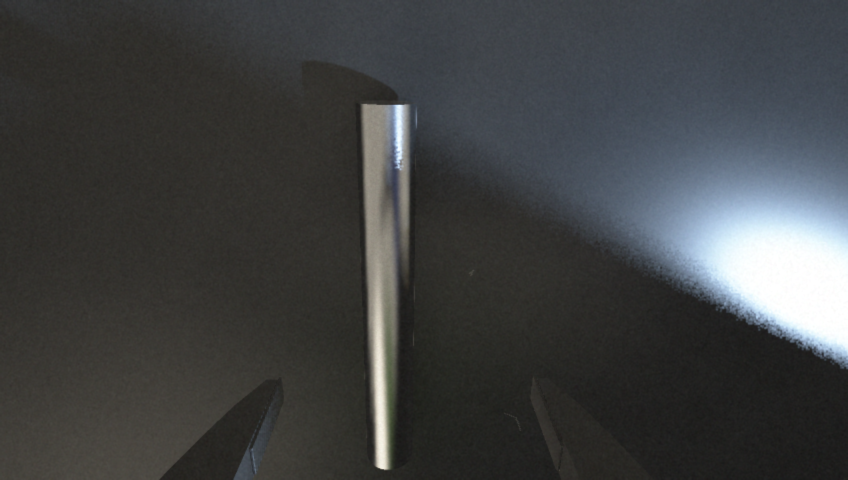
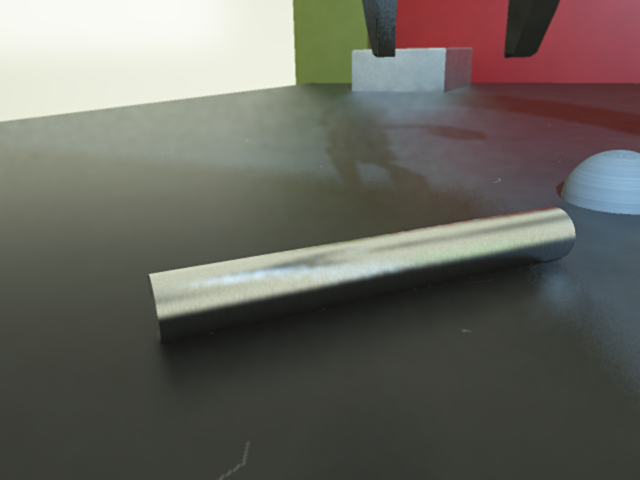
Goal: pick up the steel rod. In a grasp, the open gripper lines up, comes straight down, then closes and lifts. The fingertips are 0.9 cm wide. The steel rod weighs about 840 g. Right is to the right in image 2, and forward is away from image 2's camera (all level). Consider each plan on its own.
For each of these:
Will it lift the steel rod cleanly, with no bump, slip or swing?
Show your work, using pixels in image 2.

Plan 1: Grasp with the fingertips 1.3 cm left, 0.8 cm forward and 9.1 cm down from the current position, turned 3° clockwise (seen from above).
Open fingertips: (358, 242) and (444, 306)
Their height above the table: 0.9 cm
Way in: clear.
The fingers overlap it by 1.8 cm from their tips.
Width at the pads: 2.6 cm
Once gripped, the pads press on it head-on.
Weight: about 840 g
Center of mass: (384, 265), 0.7 cm horizontally from the middle of where it's gripped
The pads can hold that.
Answer: Yes

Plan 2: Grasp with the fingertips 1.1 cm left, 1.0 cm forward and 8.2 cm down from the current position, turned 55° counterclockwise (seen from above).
Open fingertips: (313, 246) and (493, 255)
Their height above the table: 1.7 cm
Way in: clear.
The fingers overlap it by 1.0 cm from their tips.
They meet a corner or a slope.
That's too steep for friction to hold.
Answer: No

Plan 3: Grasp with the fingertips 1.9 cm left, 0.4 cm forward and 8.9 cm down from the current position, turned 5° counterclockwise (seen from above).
Open fingertips: (338, 244) and (444, 305)
Their height above the table: 1.0 cm
Way in: clear.
The fingers overlap it by 1.7 cm from their tips.
Width at the pads: 2.6 cm
Once gripped, the pads press on it about 5° from head-on.
Weight: about 840 g
Center of mass: (384, 265), 0.1 cm horizontally from the middle of where it's gripped
The pads can hold that.
Answer: Yes

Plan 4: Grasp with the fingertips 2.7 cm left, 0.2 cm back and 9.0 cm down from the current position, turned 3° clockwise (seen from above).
Open fingertips: (332, 249) and (412, 319)
Their height above the table: 0.9 cm
Way in: clear.
The fingers overlap it by 1.7 cm from their tips.
Width at the pads: 2.6 cm
Once gripped, the pads press on it head-on.
Weight: about 840 g
Center of mass: (384, 265), 1.0 cm horizontally from the middle of where it's gripped
The pads can hold that.
Answer: Yes
